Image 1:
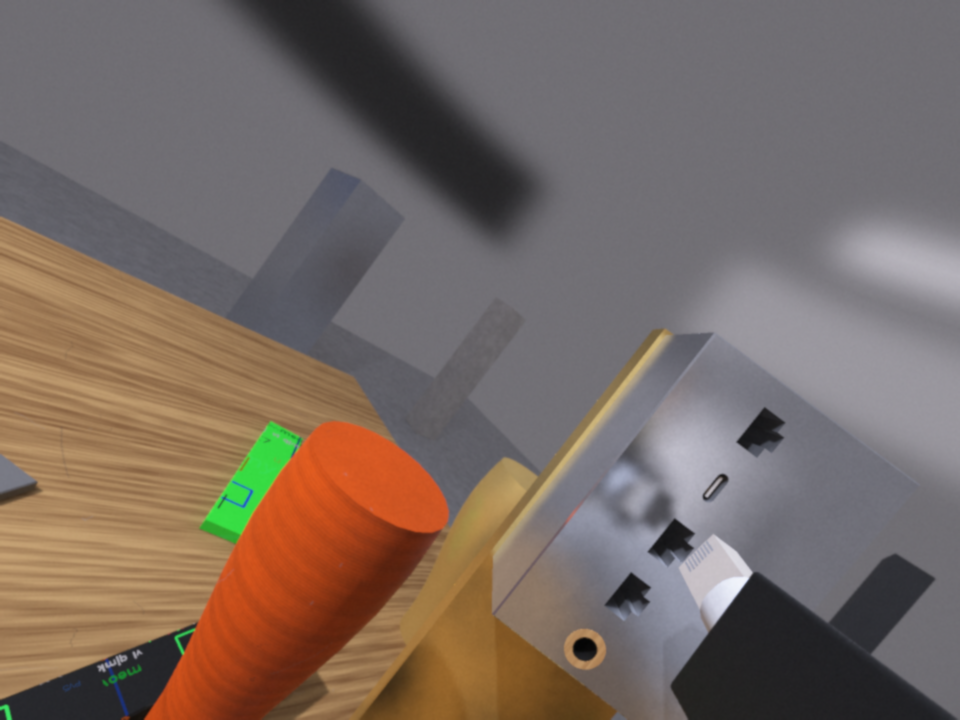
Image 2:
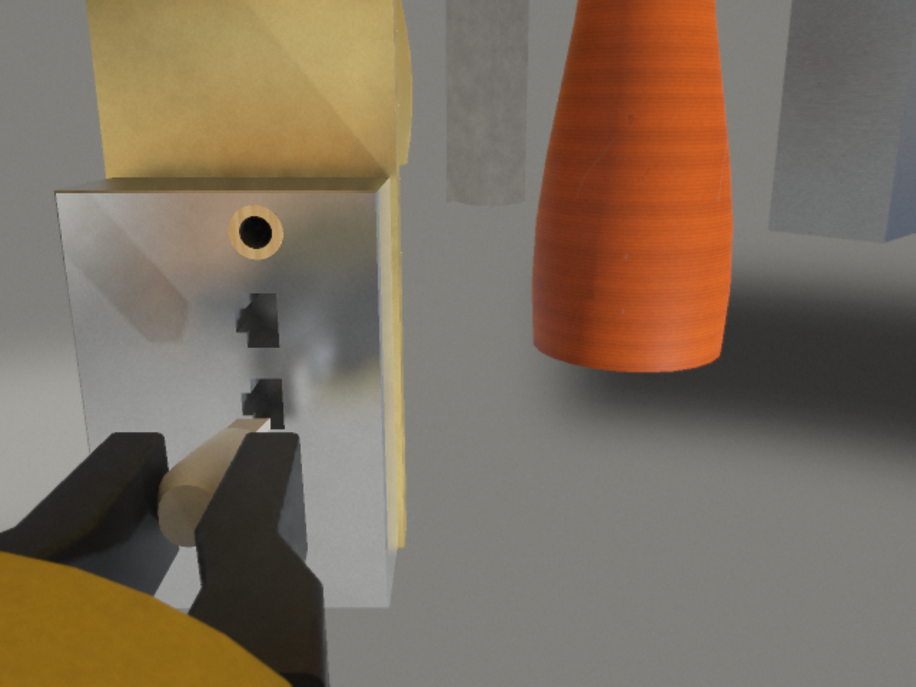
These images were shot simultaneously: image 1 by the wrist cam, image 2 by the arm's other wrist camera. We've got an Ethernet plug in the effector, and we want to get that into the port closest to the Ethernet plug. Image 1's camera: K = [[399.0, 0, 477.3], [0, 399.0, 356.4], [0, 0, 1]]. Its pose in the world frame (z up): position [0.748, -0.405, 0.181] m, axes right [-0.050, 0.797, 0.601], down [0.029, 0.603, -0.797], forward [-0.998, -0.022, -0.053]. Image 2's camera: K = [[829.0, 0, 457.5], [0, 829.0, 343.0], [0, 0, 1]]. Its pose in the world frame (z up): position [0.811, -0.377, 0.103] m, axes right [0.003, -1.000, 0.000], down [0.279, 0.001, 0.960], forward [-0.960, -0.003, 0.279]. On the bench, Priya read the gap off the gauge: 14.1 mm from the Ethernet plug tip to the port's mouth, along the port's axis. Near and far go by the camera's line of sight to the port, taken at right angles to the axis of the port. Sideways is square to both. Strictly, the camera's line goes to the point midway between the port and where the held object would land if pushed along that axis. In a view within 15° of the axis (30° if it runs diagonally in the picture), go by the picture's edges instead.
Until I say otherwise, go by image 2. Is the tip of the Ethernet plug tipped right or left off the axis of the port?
Right
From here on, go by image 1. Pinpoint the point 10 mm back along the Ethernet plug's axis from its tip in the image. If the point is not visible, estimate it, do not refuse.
[726, 589]
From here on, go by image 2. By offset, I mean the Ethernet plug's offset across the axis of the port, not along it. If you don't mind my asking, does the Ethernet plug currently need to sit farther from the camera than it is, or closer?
closer
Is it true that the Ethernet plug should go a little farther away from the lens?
No
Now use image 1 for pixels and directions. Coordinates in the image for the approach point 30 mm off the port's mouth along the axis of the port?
[737, 618]
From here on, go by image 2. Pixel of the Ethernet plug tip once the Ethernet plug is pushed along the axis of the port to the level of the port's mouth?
[269, 420]
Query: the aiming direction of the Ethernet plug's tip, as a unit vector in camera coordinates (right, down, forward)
[-0.01, -0.12, 0.99]
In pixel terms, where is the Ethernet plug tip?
[255, 445]
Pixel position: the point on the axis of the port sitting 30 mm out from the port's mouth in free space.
[232, 460]
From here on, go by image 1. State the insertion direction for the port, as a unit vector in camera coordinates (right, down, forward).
[0.05, -0.03, 1.00]
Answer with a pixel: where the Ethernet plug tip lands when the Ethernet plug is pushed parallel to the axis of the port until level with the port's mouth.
[679, 531]
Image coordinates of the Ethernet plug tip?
[706, 559]
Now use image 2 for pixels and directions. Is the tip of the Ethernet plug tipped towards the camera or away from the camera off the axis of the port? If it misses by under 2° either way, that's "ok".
Away
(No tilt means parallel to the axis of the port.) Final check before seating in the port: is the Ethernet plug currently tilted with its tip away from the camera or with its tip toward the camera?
It is tilted with its tip 8° away from the camera.
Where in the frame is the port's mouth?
[267, 404]
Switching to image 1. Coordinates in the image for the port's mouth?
[671, 542]
